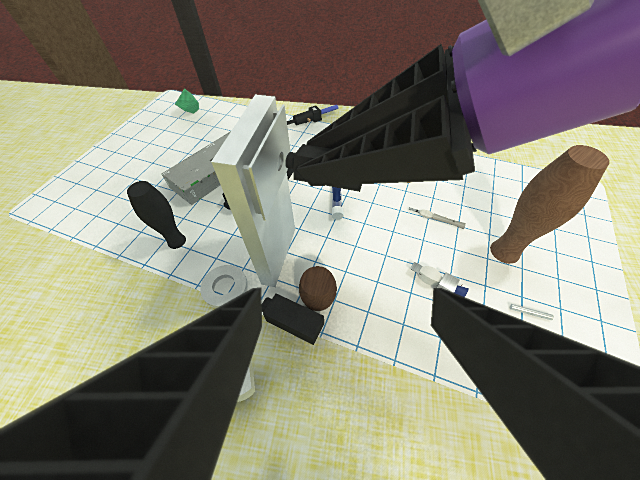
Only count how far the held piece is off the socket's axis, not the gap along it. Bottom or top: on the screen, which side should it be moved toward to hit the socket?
bottom
